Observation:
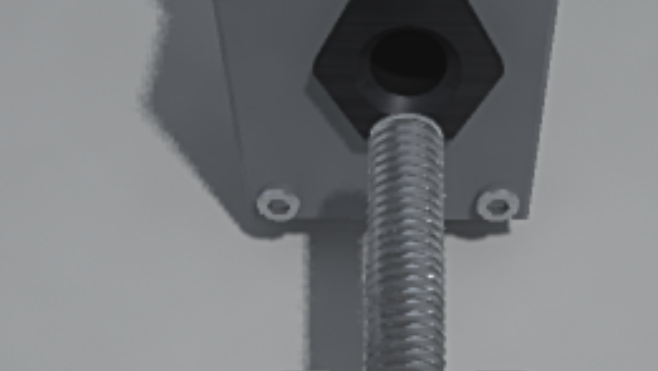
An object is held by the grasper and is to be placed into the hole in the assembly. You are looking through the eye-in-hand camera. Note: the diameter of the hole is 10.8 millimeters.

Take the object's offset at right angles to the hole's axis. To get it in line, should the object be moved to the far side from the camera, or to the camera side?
To the camera side, 2.3 mm.
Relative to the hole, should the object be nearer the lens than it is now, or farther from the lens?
Nearer
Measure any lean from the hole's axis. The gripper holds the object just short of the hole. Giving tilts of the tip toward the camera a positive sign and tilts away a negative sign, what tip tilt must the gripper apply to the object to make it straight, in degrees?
-10.9°
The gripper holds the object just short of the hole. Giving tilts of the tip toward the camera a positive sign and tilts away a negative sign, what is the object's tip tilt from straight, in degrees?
+10.9°
